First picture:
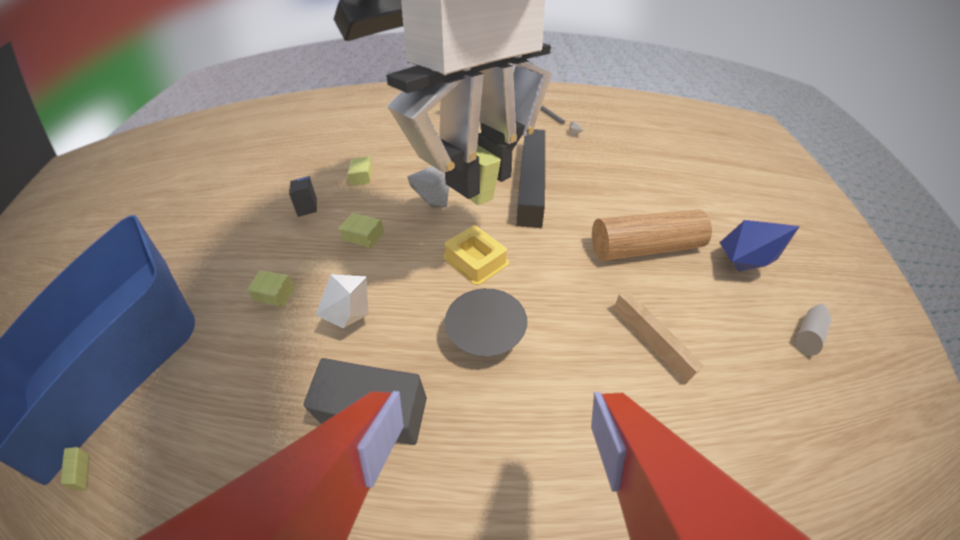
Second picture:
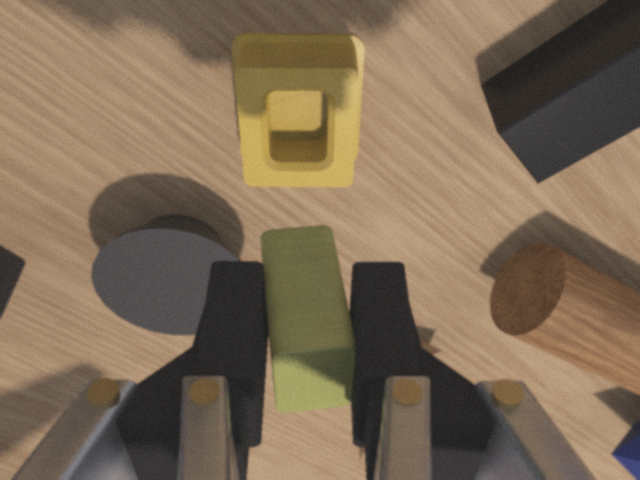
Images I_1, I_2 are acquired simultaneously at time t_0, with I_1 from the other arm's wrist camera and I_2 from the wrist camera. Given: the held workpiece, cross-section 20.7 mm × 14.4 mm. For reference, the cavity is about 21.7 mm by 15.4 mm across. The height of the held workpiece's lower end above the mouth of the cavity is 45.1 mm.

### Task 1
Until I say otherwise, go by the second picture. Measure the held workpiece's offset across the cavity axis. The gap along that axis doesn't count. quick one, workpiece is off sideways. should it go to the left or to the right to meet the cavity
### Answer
to the left

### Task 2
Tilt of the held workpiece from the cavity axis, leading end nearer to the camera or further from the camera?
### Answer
Nearer

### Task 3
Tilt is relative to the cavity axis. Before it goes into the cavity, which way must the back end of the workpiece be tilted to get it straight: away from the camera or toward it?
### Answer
The back end must be tilted 3° toward the camera.

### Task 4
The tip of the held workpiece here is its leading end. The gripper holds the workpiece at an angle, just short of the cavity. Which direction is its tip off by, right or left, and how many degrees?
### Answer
Left, 7 degrees

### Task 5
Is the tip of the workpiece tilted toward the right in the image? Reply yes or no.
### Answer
no

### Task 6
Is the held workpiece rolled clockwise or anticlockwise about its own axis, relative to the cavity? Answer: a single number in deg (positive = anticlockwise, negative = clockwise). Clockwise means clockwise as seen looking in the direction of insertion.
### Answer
0

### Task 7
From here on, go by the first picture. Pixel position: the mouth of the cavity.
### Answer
(475, 246)

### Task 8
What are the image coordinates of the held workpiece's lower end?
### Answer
(475, 194)

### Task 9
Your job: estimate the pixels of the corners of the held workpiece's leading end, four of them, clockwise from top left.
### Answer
(456, 189), (473, 183), (495, 199), (477, 206)

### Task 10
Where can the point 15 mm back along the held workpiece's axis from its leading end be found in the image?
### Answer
(478, 174)

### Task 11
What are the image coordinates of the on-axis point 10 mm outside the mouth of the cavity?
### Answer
(475, 235)

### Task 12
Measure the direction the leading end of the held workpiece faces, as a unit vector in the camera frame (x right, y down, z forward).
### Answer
[-0.14, 0.69, 0.71]

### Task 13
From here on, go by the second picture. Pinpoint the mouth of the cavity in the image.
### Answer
(297, 132)

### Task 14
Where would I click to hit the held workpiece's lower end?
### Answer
(297, 260)

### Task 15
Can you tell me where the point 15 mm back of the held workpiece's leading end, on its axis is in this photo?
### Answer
(305, 320)

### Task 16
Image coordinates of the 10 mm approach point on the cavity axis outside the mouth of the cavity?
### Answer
(297, 155)

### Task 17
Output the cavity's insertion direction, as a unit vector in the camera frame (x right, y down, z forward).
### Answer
[0.00, -0.70, 0.72]

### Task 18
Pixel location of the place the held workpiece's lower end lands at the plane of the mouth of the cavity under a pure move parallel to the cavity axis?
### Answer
(301, 134)

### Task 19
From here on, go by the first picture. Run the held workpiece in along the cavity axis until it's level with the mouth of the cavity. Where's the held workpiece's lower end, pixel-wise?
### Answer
(476, 246)
